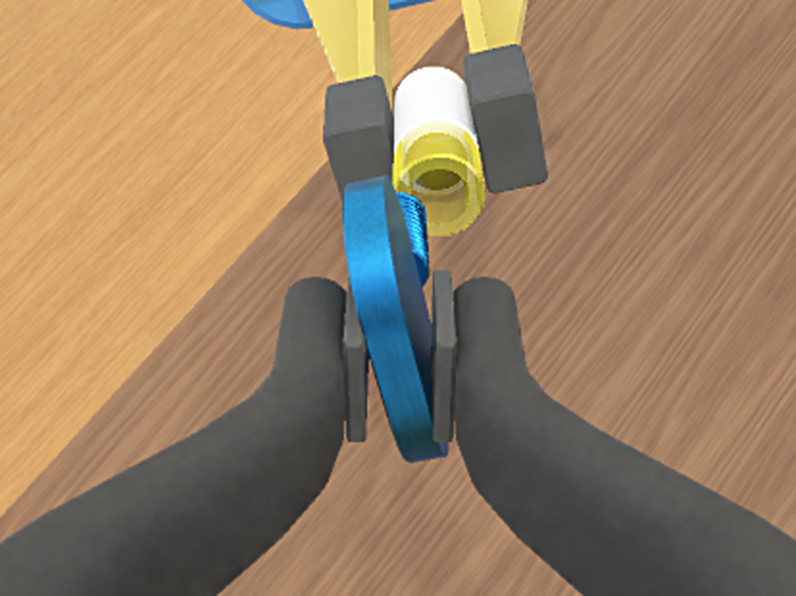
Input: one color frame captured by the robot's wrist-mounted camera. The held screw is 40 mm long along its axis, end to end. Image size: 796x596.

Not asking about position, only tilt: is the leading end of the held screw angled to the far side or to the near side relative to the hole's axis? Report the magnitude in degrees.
0°
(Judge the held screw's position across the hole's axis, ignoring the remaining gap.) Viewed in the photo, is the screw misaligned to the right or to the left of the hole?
Left
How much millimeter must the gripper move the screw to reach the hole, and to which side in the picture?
5.8 mm to the right
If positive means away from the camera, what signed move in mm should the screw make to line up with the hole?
-1.6 mm
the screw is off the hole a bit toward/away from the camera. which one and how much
away, 1.6 mm
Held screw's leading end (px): [399, 216]
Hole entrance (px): [439, 197]
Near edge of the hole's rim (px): [438, 169]
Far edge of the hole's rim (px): [439, 224]
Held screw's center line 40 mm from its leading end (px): [398, 382]
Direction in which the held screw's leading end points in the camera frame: [0.00, -0.54, 0.84]
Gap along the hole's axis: 2.3 mm
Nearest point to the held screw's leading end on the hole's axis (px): [439, 204]
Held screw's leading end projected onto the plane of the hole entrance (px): [399, 208]
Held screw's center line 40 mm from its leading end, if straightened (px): [398, 382]
